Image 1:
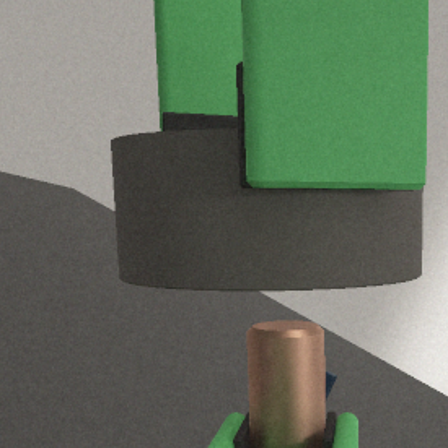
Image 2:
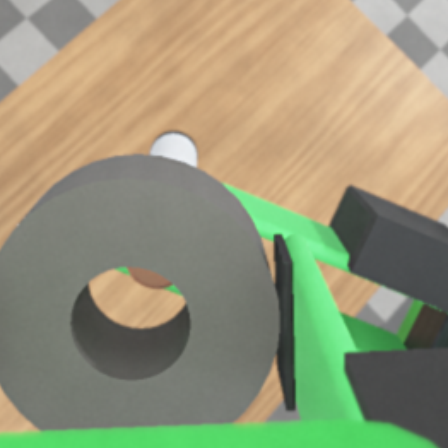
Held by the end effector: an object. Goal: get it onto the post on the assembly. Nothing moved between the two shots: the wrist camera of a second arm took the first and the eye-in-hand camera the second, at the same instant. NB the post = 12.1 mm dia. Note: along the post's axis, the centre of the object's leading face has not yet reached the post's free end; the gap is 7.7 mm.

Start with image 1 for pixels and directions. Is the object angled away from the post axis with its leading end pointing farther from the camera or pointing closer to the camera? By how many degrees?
0°
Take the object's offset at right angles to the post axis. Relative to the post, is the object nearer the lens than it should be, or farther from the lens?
Farther
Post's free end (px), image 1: (285, 325)
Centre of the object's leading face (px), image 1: (274, 275)
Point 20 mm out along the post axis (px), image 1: (282, 195)
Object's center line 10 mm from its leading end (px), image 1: (272, 210)
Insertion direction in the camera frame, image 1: [0.00, 0.98, 0.18]
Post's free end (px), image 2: (156, 260)
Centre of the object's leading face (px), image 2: (140, 279)
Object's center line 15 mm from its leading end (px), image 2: (133, 312)
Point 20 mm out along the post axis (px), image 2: (149, 300)
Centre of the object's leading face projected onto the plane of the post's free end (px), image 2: (143, 265)
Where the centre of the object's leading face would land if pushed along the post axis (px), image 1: (275, 323)
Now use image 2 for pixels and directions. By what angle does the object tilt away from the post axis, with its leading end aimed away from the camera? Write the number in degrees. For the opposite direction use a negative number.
0
